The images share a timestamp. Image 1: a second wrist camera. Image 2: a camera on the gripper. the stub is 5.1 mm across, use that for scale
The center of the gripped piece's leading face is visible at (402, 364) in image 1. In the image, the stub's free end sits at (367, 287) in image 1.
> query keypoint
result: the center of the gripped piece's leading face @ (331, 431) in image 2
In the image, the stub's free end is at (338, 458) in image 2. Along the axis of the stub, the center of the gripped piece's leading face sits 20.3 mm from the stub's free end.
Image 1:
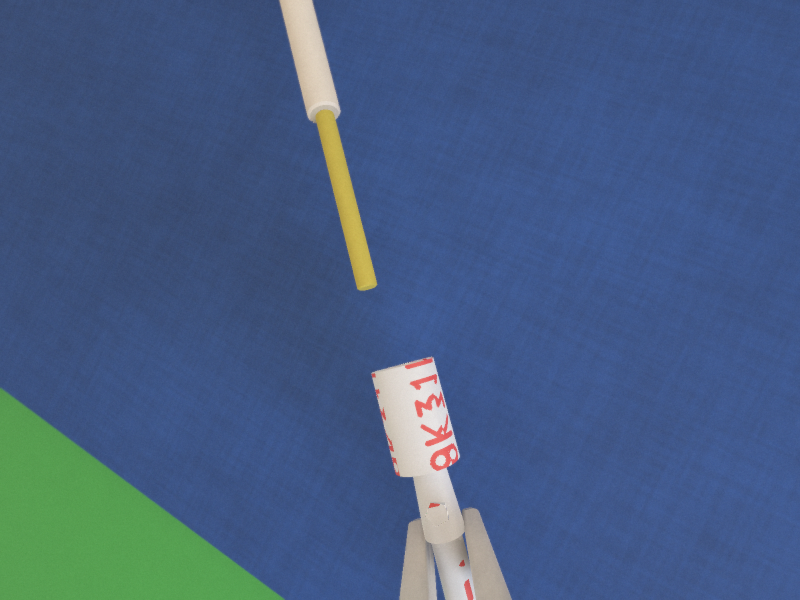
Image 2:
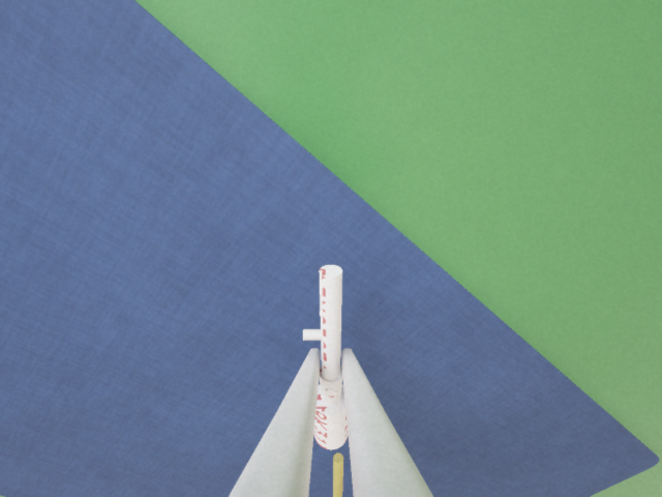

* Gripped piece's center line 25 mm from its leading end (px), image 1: (429, 470)
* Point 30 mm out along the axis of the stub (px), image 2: (339, 419)
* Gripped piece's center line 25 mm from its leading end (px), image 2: (331, 394)
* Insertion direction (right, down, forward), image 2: [0.00, 0.90, 0.44]
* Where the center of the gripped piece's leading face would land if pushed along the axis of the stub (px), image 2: (331, 456)
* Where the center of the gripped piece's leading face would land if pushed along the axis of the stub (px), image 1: (381, 284)
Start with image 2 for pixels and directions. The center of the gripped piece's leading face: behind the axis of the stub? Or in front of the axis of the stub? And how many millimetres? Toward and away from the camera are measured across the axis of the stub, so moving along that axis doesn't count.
0.6 mm behind
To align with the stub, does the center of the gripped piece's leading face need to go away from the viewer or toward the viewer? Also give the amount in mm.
0.6 mm toward
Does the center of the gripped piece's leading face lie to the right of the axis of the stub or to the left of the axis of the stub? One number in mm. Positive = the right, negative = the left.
-3.5
